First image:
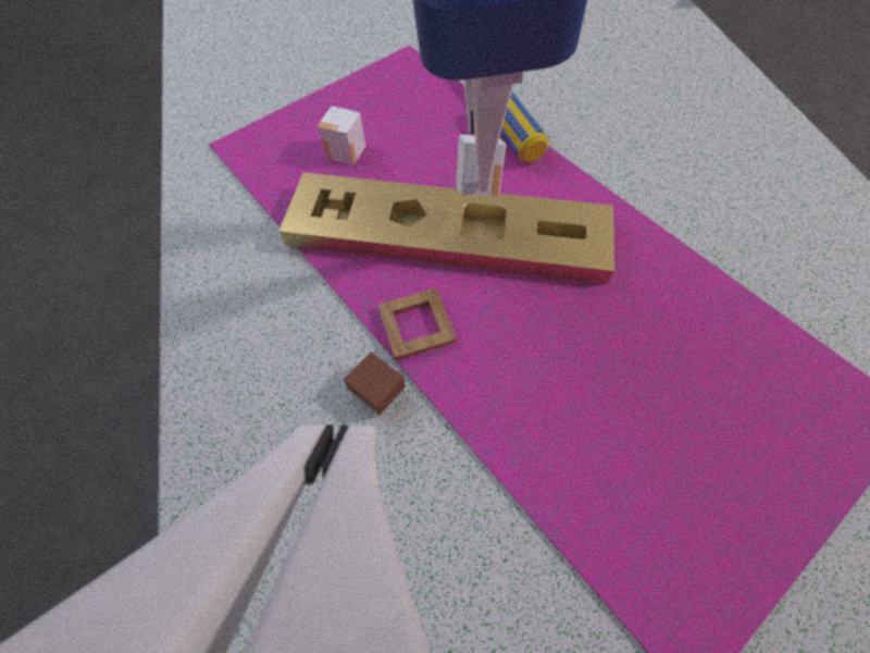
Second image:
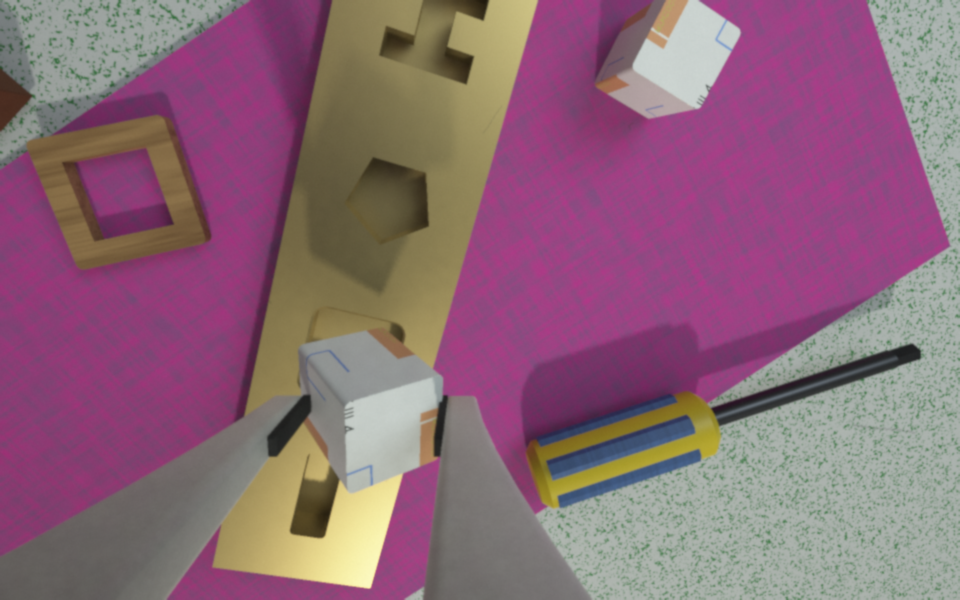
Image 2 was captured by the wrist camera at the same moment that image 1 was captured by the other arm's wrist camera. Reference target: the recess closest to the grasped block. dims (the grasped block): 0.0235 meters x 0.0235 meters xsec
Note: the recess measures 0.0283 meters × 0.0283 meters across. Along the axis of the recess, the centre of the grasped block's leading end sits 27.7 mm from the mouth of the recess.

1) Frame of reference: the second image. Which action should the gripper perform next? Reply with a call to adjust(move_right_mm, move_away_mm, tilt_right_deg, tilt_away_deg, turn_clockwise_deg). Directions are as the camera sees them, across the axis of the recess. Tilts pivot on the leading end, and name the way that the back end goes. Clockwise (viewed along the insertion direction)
adjust(0.3, 5.7, -29, 1, 16)
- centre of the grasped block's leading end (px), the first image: (476, 189)
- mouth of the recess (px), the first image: (483, 221)
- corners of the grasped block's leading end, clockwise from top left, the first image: (454, 183), (491, 184), (499, 195), (460, 194)
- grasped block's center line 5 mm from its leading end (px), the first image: (477, 181)
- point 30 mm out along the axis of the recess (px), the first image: (486, 187)
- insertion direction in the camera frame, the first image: [0.02, 0.49, 0.87]
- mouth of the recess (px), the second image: (351, 358)
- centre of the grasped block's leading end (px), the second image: (345, 375)
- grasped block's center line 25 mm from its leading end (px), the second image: (388, 424)
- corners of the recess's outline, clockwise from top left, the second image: (316, 305), (405, 326), (384, 406), (296, 389)
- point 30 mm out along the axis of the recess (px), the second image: (339, 398)
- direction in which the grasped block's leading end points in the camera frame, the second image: [-0.58, -0.32, 0.74]
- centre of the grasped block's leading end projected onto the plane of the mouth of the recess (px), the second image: (355, 341)
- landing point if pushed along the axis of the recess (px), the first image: (474, 220)

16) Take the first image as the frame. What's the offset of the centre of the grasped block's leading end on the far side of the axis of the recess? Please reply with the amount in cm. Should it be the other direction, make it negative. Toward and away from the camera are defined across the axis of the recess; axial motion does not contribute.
0.02

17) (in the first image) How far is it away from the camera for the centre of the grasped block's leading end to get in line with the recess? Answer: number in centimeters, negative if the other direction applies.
-0.02
